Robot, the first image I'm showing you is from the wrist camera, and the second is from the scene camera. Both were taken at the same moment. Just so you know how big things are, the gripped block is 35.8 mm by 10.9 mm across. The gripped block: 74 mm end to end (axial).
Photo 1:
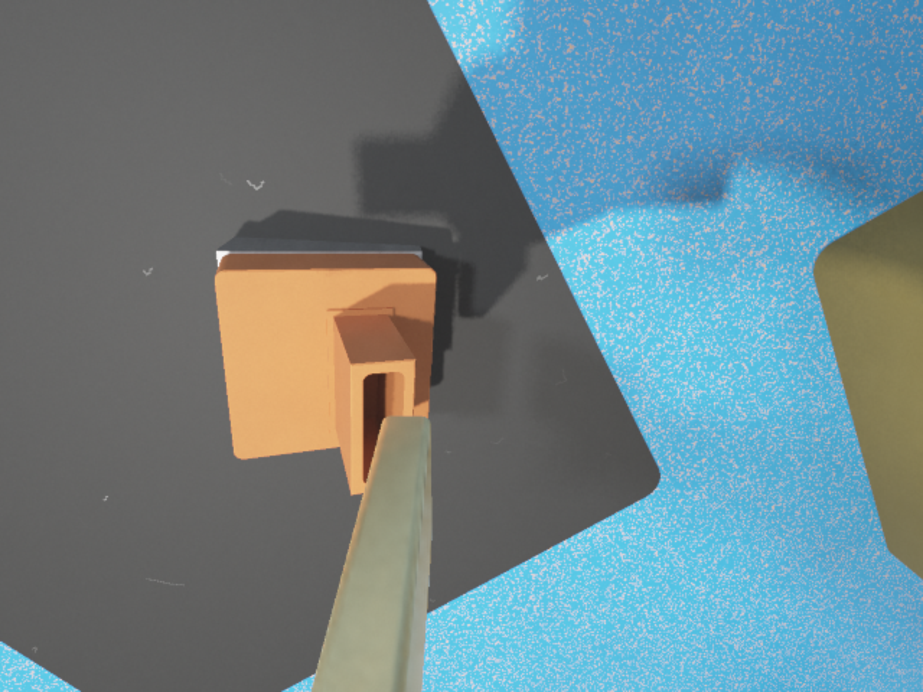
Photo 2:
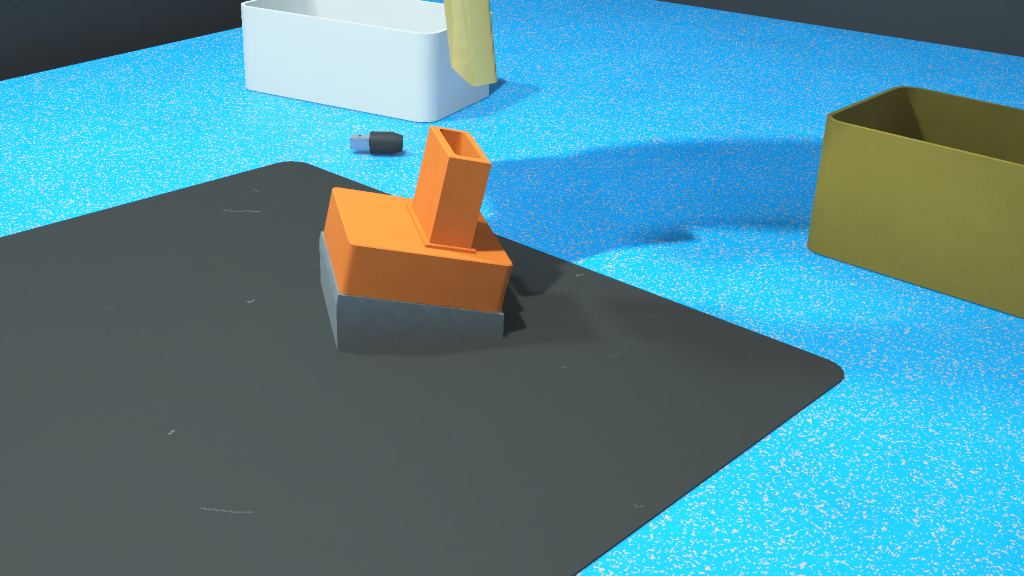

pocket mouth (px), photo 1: (382, 430)
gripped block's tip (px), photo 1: (408, 482)
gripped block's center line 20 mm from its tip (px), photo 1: (399, 545)
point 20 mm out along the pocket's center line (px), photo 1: (399, 471)
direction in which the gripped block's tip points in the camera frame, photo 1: [-0.01, -0.37, 0.93]
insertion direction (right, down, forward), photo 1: [-0.34, -0.38, 0.86]
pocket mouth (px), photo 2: (460, 143)
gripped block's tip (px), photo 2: (473, 74)
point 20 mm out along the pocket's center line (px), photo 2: (470, 97)
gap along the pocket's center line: 29.2 mm
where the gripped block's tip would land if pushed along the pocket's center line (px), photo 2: (458, 140)
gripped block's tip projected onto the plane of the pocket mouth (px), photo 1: (382, 419)
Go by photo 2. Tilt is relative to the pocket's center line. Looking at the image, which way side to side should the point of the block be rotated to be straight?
Left
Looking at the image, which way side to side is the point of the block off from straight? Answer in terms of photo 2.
Right
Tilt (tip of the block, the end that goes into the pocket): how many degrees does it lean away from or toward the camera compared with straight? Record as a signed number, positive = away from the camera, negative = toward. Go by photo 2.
4.8°
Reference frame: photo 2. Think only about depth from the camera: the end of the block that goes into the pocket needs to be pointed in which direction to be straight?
Toward the camera
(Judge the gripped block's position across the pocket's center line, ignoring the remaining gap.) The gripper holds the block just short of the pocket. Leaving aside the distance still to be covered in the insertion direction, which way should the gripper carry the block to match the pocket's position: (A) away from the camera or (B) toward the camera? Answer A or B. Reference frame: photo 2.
B
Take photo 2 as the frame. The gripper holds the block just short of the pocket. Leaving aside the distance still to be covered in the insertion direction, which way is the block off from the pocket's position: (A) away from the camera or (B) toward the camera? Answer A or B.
A
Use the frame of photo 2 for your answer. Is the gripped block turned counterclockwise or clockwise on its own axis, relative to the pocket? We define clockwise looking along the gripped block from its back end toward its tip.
counterclockwise
